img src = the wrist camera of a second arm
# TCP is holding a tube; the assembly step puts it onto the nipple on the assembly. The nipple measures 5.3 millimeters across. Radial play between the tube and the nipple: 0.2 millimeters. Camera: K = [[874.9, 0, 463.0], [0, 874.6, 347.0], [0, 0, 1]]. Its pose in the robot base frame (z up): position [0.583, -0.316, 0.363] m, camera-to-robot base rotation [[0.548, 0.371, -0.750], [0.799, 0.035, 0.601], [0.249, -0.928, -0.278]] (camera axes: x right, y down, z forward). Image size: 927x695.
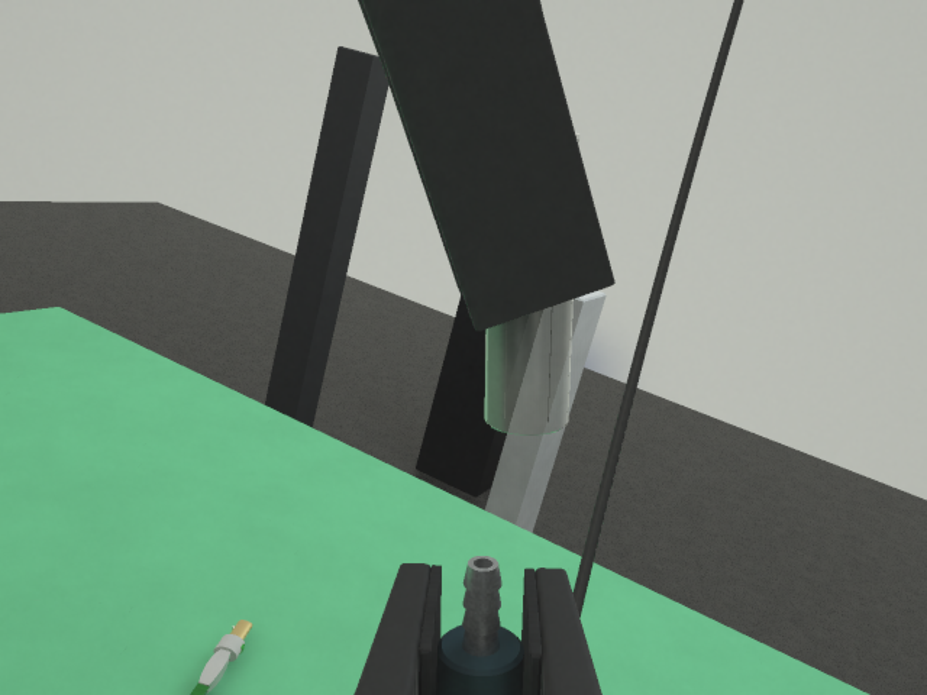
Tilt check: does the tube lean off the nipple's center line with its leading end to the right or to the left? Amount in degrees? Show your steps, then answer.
Leading end at [526, 420]
10 mm back along its center line: [528, 346]
If it were straight, that would be at [529, 346]
The difference has a component of 1.2 px to the left
At about 7.99 px/mm, that's 1.2 / 7.99 = 0.2 mm
Its rear end leans asin(0.2 / 10) = 1° that way, so its leading end points to the right
=> Right, 1°

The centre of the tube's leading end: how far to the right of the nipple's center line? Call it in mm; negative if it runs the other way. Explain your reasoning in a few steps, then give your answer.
Leading end at [526, 420], nipple at [483, 563]
Gap along the axis ≈ 20.2 mm
Pushed straight on, it lands at [520, 561]
Its miss has a component of 37.2 px to the right
Scale that way ≈ 7.43 px/mm
Offset = 37.2 / 7.43 = 5.0 mm
=> 5.0

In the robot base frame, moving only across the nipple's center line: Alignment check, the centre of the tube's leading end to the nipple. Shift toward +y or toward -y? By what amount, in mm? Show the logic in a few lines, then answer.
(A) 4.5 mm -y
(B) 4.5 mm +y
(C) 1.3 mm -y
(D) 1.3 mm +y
Move to the right ≈ -5.0 mm, along [0.60, 0.77, 0.23]
Move further from the camera ≈ -1.1 mm, along [-0.79, 0.61, 0.01]
y: -5.0 × 0.77 + -1.1 × 0.61 = -4.5 mm
=> A

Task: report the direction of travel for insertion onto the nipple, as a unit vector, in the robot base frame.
[0.14, 0.18, -0.97]

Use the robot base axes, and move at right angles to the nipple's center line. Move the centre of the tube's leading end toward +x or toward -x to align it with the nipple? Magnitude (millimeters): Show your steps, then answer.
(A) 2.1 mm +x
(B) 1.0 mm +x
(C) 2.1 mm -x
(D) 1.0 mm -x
Move to the right ≈ -5.0 mm, along [0.60, 0.77, 0.23]
Move further from the camera ≈ -1.1 mm, along [-0.79, 0.61, 0.01]
x: -5.0 × 0.6 + -1.1 × -0.79 = -2.1 mm
=> C

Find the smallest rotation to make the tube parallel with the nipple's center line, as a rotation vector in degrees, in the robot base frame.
[-1, 0, 0]

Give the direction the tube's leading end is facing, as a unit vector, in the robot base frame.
[0.14, 0.20, -0.97]
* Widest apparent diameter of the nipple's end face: 31 px
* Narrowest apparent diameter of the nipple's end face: 16 px
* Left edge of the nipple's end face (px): [467, 562]
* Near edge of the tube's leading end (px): [526, 436]
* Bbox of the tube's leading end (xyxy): [485, 406, 568, 436]
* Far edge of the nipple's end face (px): [483, 555]
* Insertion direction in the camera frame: [-0.02, 0.96, 0.28]
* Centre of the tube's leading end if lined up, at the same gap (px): [487, 422]
